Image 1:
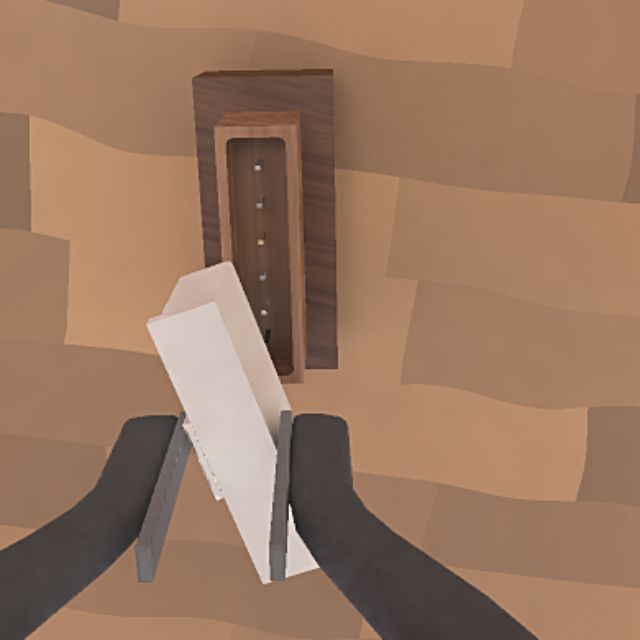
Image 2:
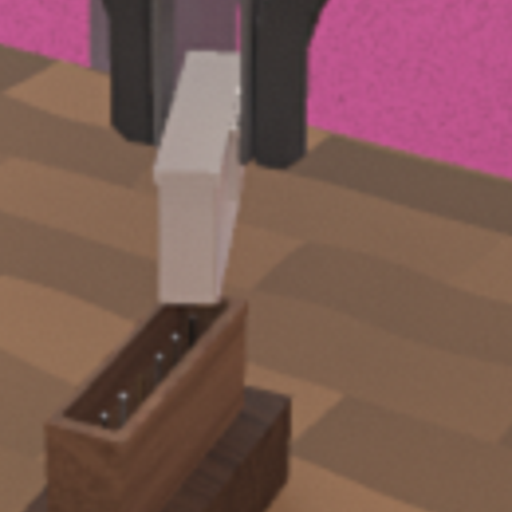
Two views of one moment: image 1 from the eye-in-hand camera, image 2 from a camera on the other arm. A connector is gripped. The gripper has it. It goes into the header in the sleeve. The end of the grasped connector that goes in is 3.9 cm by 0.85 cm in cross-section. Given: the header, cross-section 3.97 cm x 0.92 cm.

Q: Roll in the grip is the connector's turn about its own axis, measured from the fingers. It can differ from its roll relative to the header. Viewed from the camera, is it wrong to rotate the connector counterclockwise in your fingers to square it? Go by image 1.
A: Yes

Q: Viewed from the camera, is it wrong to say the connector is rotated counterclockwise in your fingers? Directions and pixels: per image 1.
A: No

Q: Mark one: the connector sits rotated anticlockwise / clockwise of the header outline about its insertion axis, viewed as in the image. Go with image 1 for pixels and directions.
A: anticlockwise

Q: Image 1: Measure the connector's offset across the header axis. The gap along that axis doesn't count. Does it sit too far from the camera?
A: Yes.

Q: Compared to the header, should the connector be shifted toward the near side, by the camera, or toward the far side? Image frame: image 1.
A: Toward the near side, 15 mm.

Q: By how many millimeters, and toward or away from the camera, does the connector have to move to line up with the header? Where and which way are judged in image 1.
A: 15 mm toward the camera.
